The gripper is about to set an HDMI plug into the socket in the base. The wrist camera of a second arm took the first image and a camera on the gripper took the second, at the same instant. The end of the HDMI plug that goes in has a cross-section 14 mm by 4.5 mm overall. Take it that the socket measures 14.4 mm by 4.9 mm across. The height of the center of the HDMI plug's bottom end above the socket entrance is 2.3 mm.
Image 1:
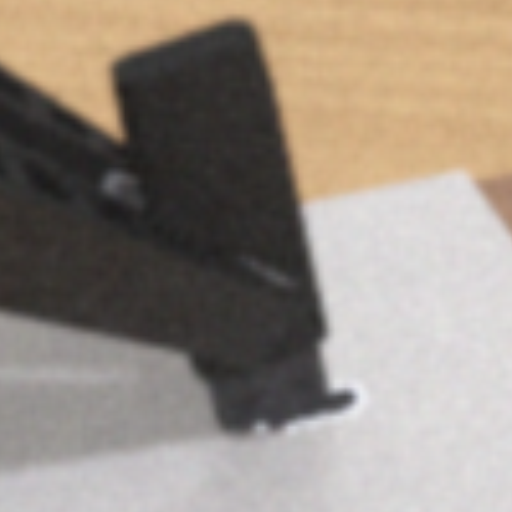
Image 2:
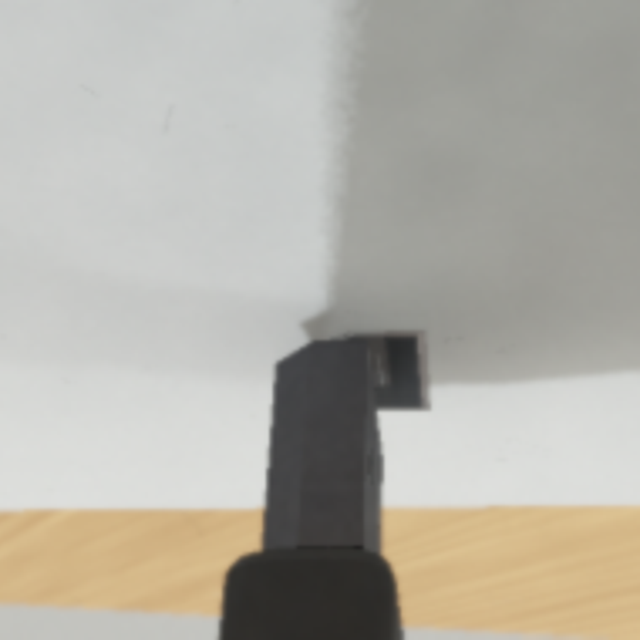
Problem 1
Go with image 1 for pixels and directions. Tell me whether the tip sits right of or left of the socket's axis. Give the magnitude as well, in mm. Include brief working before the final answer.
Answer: Tip at (275, 410), socket at (304, 409)
Gap along the axis ≈ 2.3 mm
Pushed straight in, it lands at (276, 425)
Its miss has a component of 28.3 px left
Scale that way ≈ 8.25 px/mm
Offset = 28.3 / 8.25 = 3.4 mm
Final answer: left, 3.4 mm

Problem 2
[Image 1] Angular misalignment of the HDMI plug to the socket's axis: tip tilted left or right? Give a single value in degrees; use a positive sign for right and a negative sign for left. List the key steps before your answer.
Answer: Tip at (275, 410)
30 mm back along its center line: (220, 197)
If it were straight, that would be at (259, 188)
The difference has a component of 39.6 px left
At about 9.22 px/mm, that's 39.6 / 9.22 = 4.3 mm
Its tail end leans asin(4.3 / 30) = 8° that way, so its tip points right
Final answer: 8

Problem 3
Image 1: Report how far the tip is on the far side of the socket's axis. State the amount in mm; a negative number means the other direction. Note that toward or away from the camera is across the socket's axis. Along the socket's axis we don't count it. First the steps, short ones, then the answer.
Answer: Image 1: tip at (275, 410), socket at (304, 409)
Image 2: tip at (331, 400), socket at (374, 374)
Let g be the gap along the axis, d the offset away from image 1's camera, and s the offset to the right in image 1
s ≈ -3.4 mm
In image 1 it looks 0.1 mm out along the axis: 0.8 g + 0.6 d + 0.01 s = 0.1
In image 2 it looks -2.1 mm across the axis (right is positive): 0.98 d - 0.19 s = -2.1
Solving: g = 2.3 mm, d = -2.8 mm
Final answer: -2.8

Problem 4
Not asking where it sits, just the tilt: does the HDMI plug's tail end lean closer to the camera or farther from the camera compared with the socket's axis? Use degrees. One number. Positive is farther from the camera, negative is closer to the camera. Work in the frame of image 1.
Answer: -1
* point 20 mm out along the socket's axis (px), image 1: (296, 268)
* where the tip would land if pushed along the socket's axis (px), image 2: (333, 352)

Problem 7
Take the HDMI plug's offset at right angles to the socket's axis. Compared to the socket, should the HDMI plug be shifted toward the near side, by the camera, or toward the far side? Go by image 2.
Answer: Toward the far side, 3.9 mm.

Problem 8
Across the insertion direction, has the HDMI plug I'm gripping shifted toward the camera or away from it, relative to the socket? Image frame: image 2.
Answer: It has shifted toward the camera.
